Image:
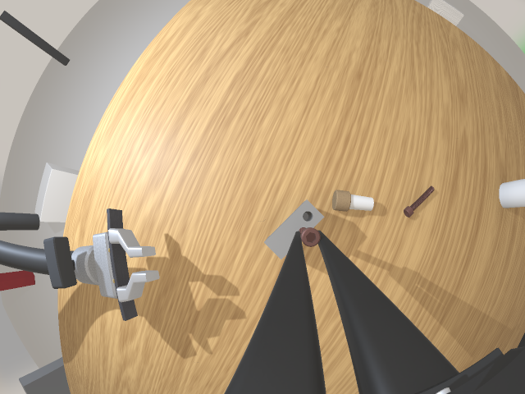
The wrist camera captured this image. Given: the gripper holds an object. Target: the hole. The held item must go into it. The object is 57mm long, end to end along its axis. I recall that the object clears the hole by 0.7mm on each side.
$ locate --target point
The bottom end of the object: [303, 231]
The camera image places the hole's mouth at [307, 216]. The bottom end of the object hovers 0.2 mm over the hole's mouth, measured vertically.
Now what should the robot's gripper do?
Shift the object 4 mm to the right and 14 mm toward the top of the picture. Then slide it straight in.

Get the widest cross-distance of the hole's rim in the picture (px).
10

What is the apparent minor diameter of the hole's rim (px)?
10

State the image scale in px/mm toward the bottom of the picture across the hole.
1.1

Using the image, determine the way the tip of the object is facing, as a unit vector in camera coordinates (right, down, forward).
[0.10, 0.10, 0.99]

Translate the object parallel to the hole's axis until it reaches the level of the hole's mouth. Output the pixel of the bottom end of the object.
[303, 231]
